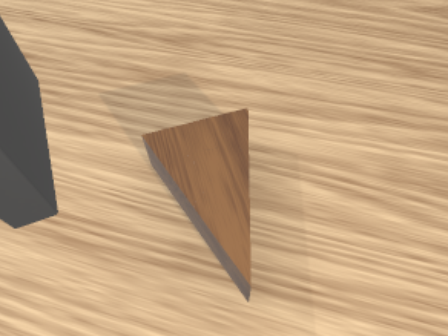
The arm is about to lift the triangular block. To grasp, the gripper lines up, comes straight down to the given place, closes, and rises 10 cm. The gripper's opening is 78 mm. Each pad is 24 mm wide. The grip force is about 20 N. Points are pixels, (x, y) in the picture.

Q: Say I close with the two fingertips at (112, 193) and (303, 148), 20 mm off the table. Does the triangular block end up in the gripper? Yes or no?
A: Yes
